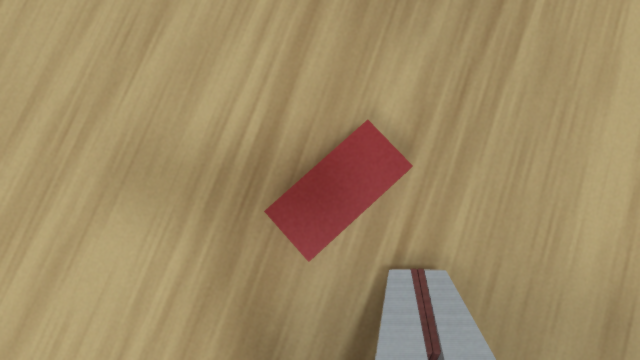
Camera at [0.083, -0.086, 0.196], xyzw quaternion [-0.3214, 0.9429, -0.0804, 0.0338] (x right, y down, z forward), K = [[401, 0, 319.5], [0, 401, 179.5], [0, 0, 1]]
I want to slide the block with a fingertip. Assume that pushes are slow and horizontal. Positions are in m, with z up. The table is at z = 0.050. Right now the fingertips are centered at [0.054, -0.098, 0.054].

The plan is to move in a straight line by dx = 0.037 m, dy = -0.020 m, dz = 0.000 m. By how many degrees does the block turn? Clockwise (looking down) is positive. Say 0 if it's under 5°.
-33

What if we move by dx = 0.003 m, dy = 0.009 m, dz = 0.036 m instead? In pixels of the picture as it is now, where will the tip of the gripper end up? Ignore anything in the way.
[416, 307]

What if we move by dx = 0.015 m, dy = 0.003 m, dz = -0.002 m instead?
[373, 255]
